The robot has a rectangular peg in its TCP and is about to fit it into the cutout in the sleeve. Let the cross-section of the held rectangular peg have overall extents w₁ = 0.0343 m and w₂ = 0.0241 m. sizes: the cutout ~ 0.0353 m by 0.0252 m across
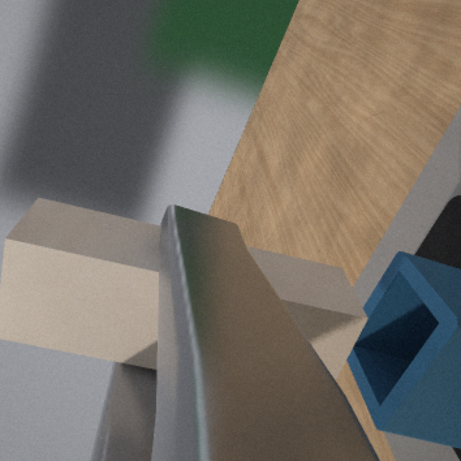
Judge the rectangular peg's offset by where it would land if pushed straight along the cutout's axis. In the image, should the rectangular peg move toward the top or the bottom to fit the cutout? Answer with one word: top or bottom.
top
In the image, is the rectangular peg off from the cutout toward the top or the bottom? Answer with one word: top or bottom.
bottom
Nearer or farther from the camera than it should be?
farther
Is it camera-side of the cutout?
No.
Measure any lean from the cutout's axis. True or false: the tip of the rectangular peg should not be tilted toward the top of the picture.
True
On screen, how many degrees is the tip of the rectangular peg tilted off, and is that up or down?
2°, up
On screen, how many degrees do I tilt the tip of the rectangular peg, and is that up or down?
2°, down
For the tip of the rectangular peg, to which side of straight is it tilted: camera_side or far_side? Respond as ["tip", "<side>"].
["tip", "camera_side"]
